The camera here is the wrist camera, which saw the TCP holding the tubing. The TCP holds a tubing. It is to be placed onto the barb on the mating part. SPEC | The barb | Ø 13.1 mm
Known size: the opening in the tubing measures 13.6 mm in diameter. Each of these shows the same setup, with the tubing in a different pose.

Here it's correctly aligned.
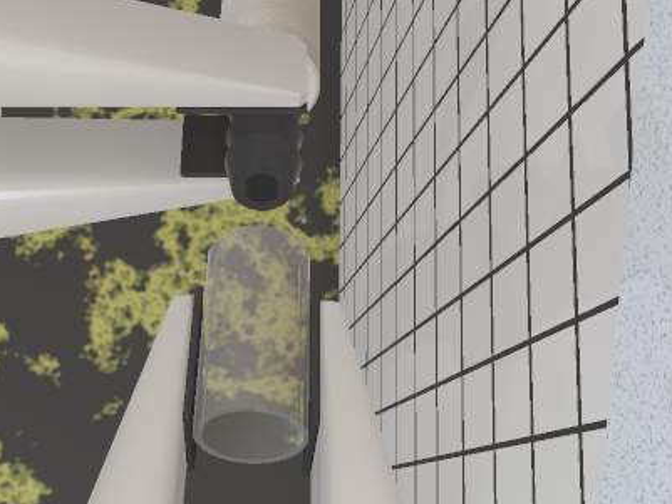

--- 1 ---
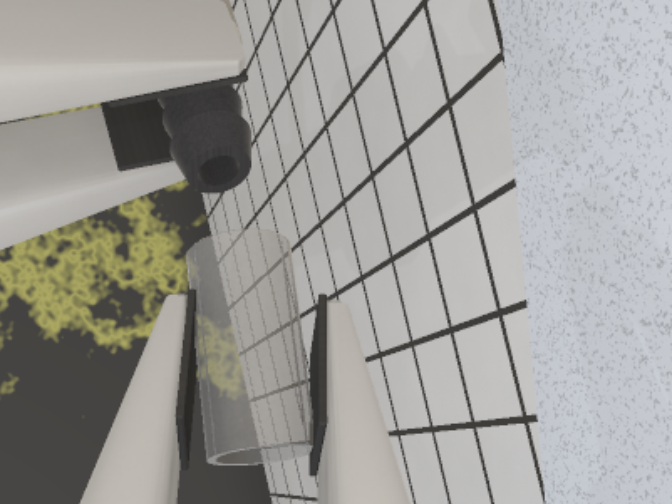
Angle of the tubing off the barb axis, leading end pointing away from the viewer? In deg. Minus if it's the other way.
-12

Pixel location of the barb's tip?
(218,170)

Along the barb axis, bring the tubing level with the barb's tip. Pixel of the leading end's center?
(221,190)

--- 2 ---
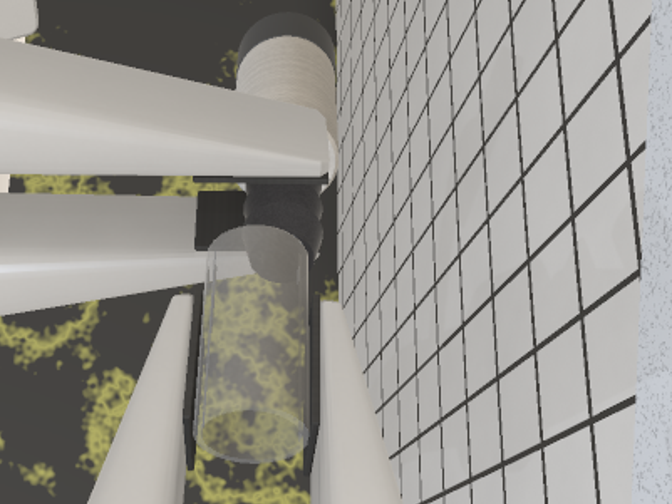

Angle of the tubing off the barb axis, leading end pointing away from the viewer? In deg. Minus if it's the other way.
-8

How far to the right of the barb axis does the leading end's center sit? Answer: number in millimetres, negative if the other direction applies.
-3.8

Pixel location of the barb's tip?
(281,259)

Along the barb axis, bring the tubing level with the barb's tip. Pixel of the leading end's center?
(257,254)

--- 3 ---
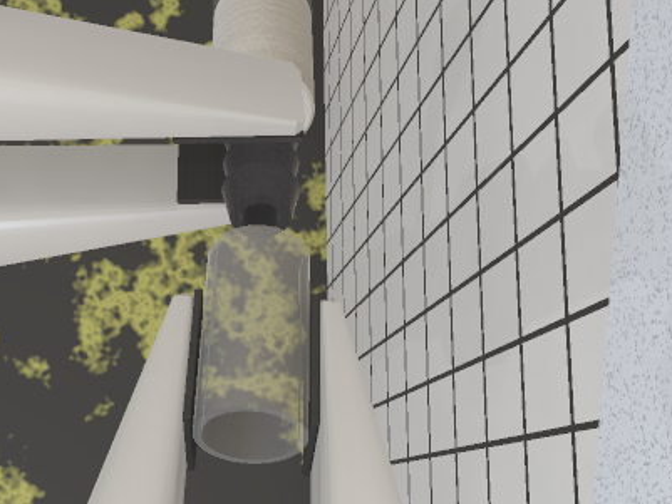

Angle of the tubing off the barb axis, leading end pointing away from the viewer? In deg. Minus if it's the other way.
1

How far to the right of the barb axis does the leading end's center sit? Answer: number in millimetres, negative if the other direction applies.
-0.2

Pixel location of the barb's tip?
(260,217)

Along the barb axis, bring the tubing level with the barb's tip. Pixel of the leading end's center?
(259,204)

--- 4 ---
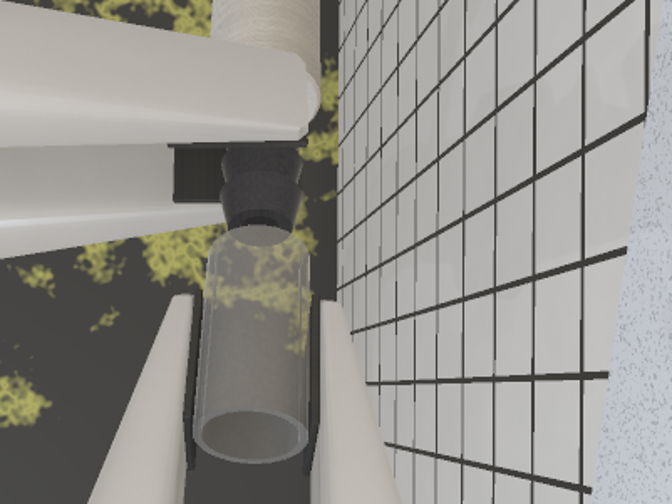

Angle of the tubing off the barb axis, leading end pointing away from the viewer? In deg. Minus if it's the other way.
8

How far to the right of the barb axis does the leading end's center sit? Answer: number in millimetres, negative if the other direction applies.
-0.1

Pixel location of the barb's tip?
(260,228)

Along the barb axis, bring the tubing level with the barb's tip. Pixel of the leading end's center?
(259,233)

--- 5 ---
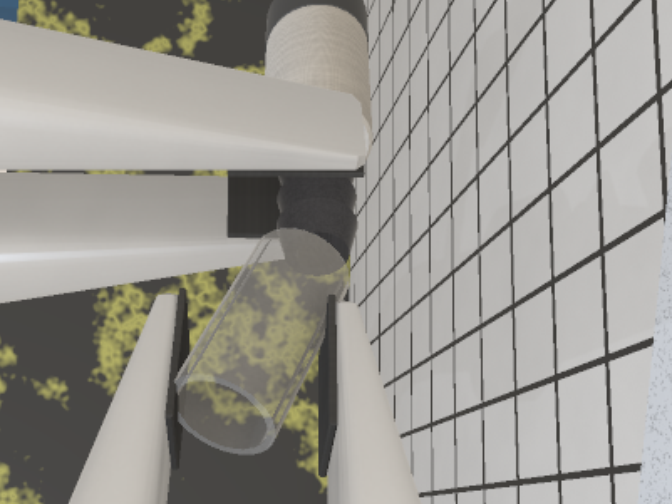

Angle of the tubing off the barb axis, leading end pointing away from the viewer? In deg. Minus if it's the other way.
8

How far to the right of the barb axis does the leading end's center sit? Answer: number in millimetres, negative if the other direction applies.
-2.4

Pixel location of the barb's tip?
(316,254)

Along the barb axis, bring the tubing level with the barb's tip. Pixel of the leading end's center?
(301,254)

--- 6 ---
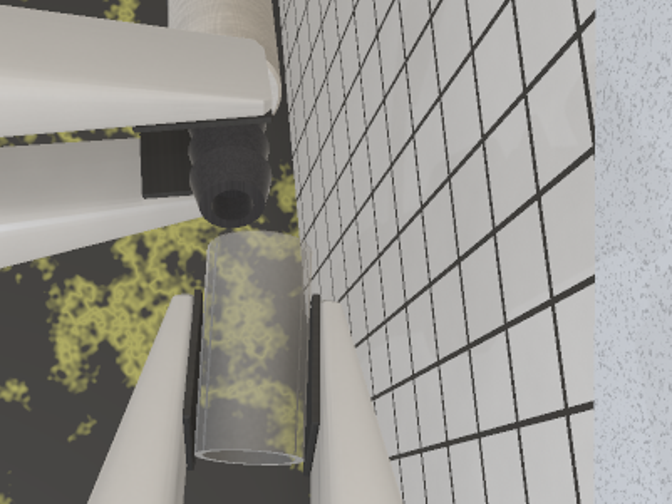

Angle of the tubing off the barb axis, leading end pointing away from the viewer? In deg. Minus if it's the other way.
-20

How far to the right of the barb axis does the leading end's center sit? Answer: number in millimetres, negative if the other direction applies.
3.7

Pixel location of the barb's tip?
(232,205)

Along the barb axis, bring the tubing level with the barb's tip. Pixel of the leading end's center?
(256,213)

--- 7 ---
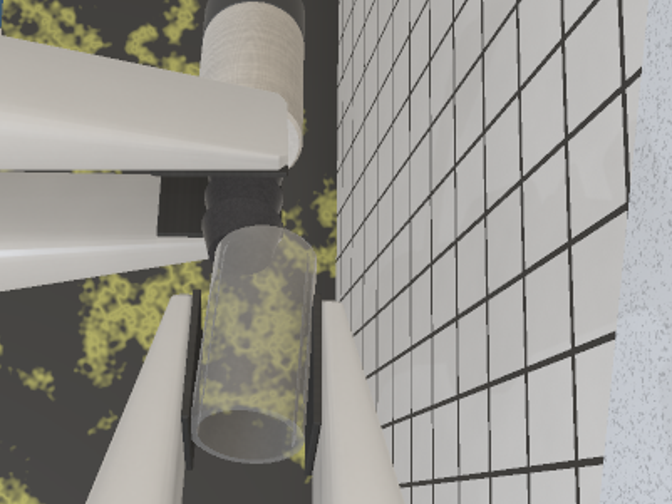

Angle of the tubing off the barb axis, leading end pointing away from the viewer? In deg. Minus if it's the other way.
0

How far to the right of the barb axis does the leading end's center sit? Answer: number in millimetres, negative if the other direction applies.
4.1

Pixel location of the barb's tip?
(240,254)

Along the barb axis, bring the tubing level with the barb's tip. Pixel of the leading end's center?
(266,251)
